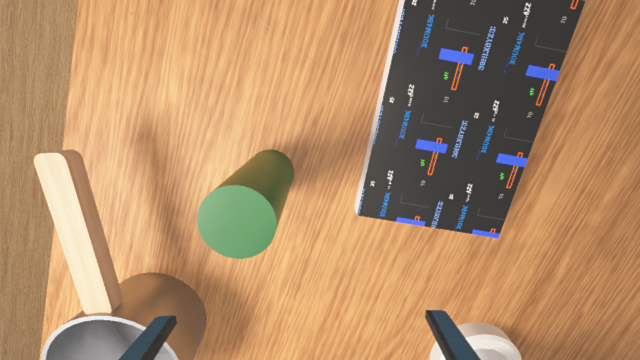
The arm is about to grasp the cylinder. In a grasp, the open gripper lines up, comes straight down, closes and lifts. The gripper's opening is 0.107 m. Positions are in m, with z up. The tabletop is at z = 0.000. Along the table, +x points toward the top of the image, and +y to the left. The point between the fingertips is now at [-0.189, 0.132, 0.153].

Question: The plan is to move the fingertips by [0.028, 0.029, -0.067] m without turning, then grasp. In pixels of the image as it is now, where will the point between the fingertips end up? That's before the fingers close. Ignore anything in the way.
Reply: [259, 201]

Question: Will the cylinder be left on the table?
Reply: No.

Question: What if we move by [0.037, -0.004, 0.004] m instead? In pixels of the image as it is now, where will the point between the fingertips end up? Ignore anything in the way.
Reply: [307, 242]

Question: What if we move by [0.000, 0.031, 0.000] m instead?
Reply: [228, 316]
